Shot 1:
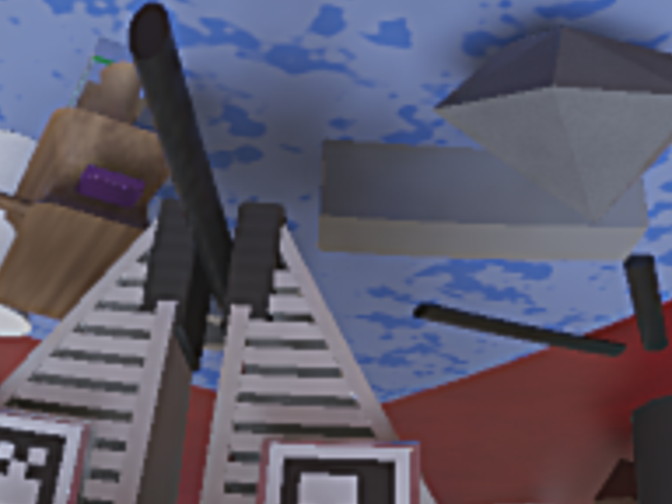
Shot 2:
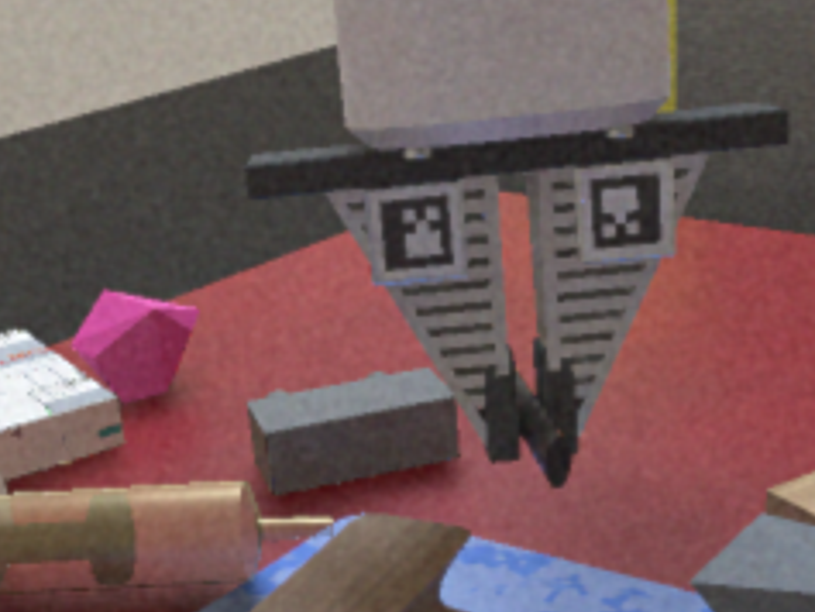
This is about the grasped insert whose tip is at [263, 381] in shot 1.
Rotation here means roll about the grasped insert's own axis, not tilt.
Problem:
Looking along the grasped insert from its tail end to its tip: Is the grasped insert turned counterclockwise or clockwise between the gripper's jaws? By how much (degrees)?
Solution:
Counterclockwise, 7°
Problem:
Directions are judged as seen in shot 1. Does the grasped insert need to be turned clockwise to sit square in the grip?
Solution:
Yes
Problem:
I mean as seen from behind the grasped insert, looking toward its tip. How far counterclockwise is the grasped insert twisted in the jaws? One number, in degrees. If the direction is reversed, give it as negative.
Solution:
7
